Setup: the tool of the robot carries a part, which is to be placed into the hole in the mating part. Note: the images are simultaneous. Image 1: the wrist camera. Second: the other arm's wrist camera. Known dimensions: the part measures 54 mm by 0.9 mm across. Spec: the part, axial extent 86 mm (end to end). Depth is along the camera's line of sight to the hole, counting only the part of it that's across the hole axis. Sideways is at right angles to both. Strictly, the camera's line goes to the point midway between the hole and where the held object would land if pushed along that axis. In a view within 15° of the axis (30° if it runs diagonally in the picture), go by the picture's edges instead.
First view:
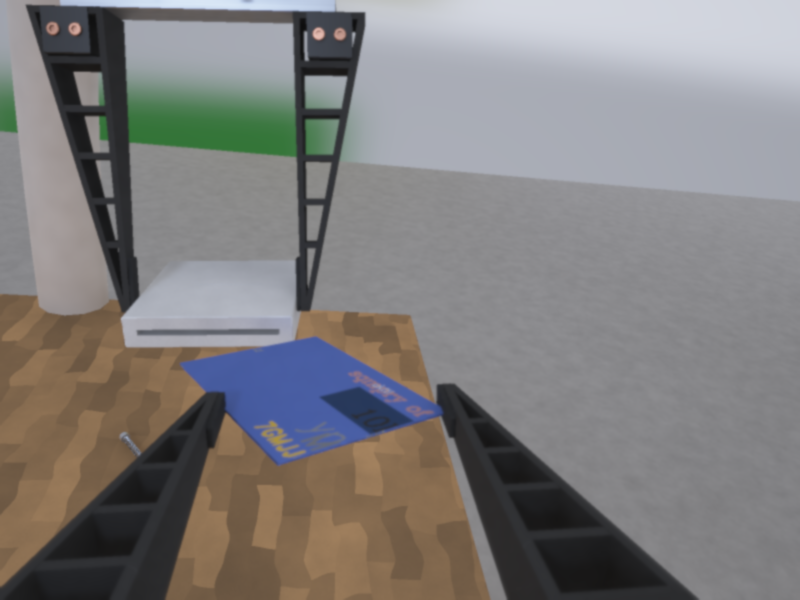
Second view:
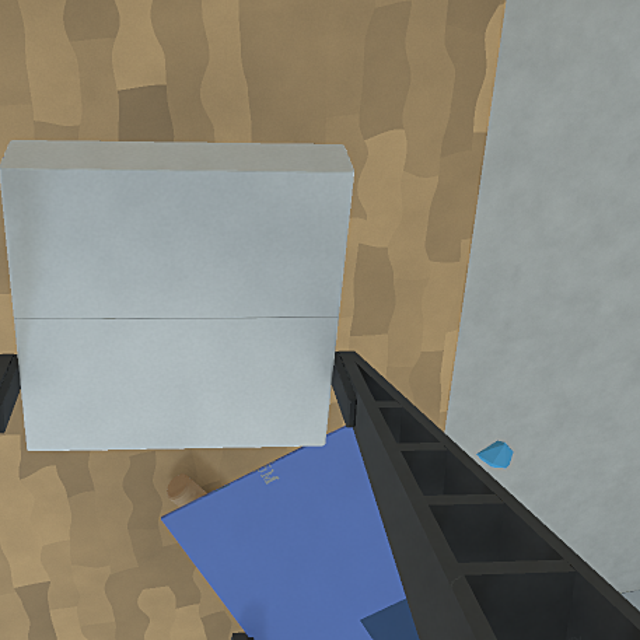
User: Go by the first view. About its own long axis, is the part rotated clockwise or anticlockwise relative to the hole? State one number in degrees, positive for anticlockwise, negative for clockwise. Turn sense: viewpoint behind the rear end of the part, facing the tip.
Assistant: -1
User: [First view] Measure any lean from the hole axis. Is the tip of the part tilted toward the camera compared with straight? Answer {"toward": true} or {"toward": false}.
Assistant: {"toward": false}
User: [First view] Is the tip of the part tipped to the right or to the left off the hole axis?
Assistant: left
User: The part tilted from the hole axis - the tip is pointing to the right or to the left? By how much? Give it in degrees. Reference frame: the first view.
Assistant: left, 24 degrees
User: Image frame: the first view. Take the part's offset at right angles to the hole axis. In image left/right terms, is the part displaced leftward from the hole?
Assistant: No
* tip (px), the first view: (251, 349)
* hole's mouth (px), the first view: (208, 332)
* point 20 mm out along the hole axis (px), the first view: (196, 355)
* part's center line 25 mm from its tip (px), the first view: (278, 369)
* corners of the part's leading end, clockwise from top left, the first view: (183, 361), (312, 336), (312, 338), (183, 364)
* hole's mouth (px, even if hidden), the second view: (178, 429)
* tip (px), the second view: (257, 469)
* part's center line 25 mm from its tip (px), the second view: (305, 540)
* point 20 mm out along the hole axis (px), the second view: (178, 493)
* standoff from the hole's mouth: 13.7 mm
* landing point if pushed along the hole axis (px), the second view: (260, 425)
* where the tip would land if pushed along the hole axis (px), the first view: (257, 334)
